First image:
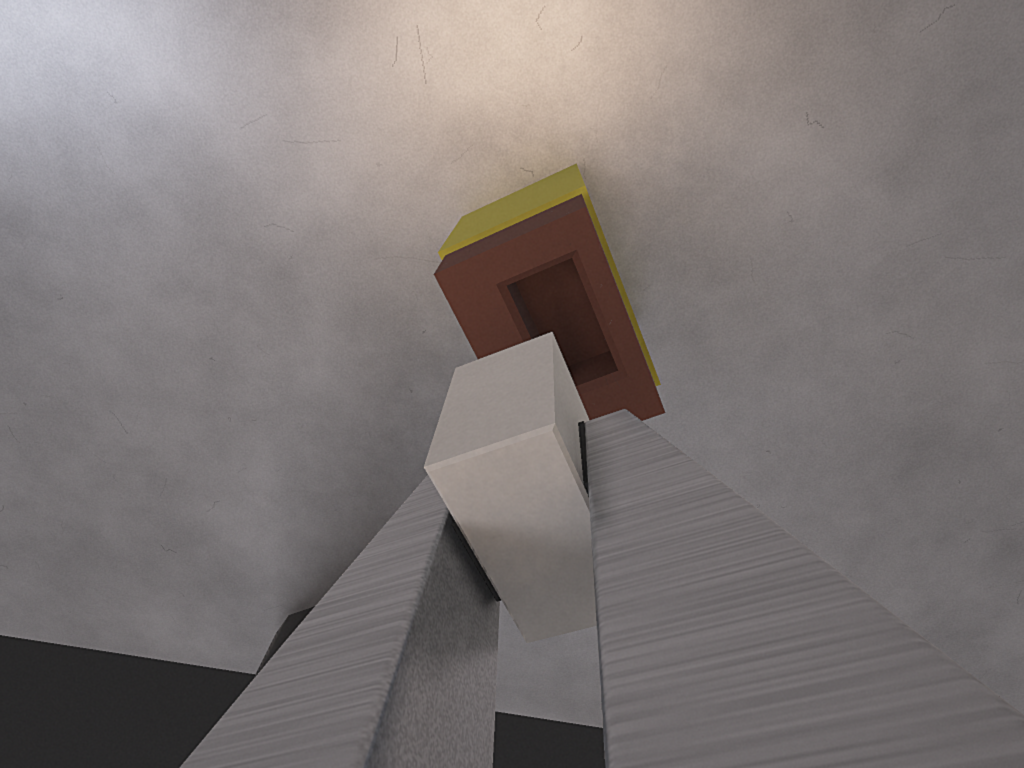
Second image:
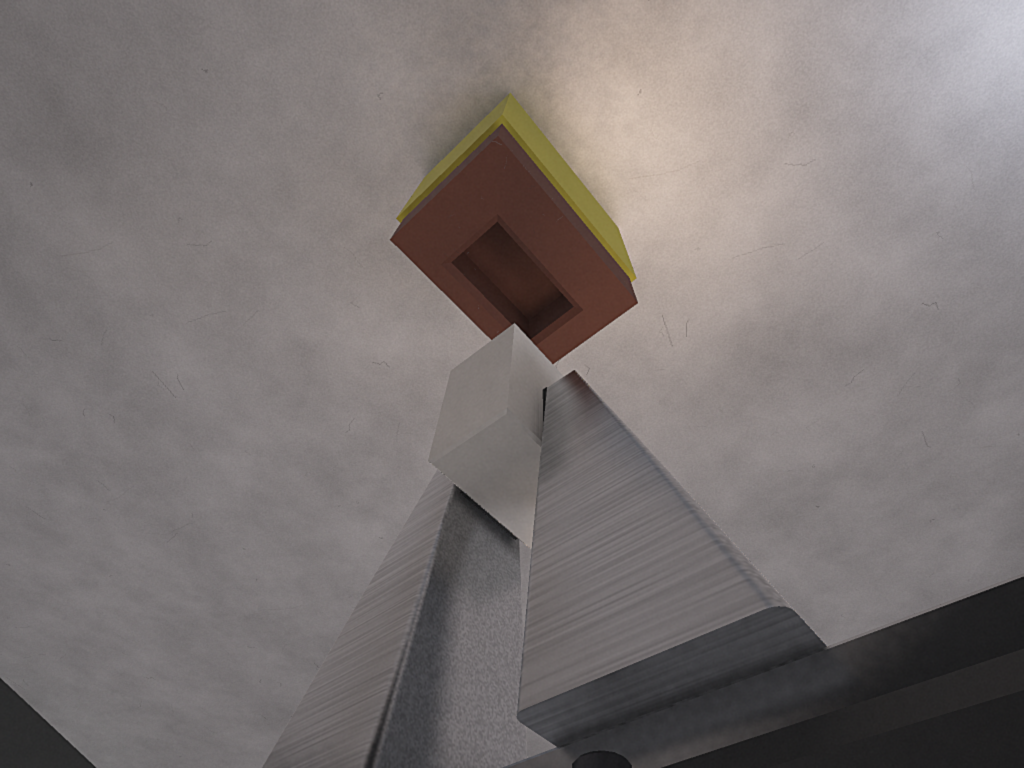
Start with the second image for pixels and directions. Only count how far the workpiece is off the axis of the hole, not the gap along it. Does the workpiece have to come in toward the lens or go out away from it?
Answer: in
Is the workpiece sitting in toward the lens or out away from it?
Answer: out
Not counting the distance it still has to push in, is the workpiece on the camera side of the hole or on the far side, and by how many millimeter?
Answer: On the far side, 1.5 mm.
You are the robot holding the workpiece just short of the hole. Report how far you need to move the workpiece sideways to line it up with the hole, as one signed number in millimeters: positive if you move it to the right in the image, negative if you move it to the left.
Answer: -6.8 mm
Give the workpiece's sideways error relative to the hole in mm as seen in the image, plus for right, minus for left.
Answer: +6.8 mm
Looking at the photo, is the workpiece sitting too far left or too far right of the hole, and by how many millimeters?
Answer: Too far right, 6.8 mm
